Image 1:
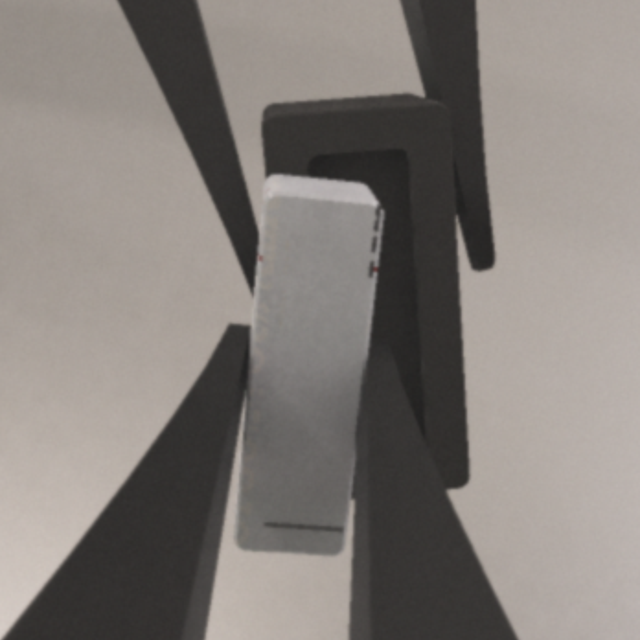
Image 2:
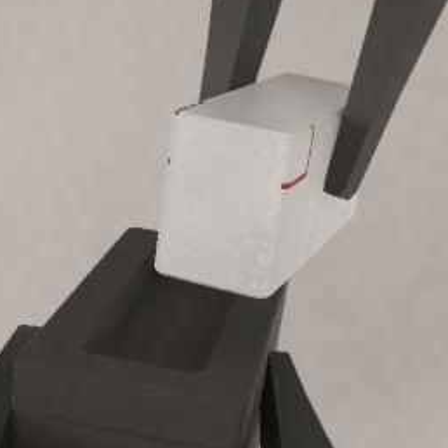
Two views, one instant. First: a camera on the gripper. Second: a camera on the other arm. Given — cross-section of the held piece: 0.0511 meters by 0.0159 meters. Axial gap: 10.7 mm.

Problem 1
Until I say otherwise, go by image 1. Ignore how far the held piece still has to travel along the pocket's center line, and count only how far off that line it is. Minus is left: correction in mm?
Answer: 11.5 mm
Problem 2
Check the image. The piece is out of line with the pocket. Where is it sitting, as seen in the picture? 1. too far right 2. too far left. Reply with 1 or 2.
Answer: 2
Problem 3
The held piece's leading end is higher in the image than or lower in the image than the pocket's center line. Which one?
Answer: Lower
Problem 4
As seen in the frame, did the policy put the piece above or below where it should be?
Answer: Below
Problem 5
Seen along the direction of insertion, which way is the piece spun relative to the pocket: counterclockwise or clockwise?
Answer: It's spun clockwise.
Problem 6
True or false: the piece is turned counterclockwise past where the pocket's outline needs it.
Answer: False
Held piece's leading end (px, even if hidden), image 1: (302,344)
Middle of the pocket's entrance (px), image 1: (370,311)
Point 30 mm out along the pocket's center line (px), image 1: (389,359)
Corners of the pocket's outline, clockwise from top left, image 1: (306,155), (410,147), (430,455), (333,465)
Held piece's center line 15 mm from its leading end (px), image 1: (305,371)
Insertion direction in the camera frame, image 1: [-0.09, -0.25, 0.96]
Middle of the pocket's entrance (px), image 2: (176,298)
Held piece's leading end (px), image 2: (265,240)
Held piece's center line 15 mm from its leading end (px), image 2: (282,139)
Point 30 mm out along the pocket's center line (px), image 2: (203,97)
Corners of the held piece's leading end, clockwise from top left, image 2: (154,272), (266,196), (352,216), (264,300)
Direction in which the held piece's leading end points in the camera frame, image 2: [-0.14, 0.91, 0.39]
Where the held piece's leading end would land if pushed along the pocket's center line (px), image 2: (254,308)
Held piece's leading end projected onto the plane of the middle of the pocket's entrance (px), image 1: (300,328)
